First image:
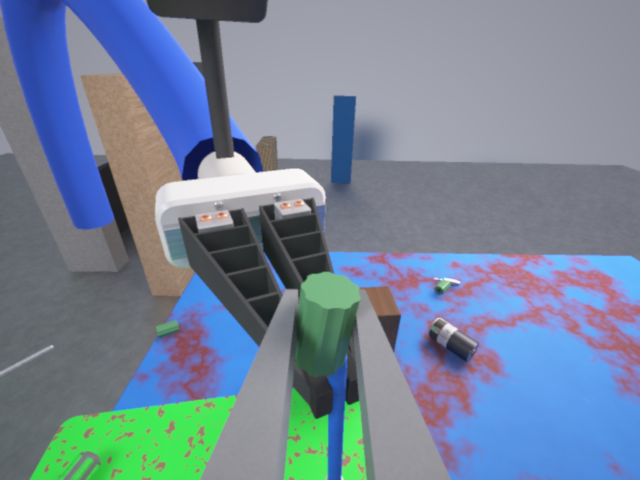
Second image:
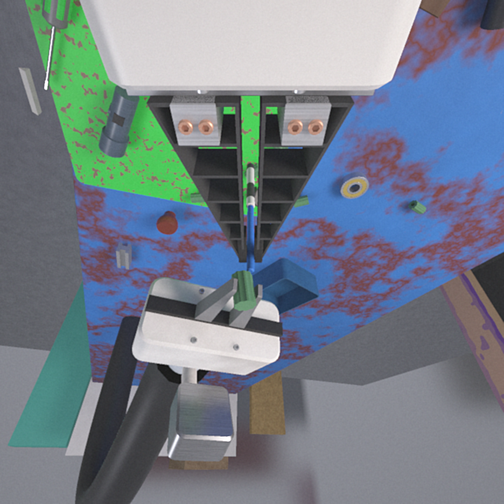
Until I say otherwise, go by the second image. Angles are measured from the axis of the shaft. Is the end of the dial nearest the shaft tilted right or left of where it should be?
left
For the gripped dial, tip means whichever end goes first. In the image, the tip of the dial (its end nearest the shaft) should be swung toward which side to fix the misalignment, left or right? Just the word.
right
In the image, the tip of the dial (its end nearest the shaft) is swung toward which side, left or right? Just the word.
left
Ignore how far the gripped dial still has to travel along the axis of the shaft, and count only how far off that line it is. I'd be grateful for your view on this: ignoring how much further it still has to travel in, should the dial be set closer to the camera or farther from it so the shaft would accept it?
closer
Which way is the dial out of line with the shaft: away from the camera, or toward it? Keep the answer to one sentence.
It is out of line away from the camera.
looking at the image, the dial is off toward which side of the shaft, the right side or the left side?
the left side
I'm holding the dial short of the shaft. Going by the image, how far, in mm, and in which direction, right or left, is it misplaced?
6.3 mm, left
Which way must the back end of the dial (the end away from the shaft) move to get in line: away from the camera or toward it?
Toward it
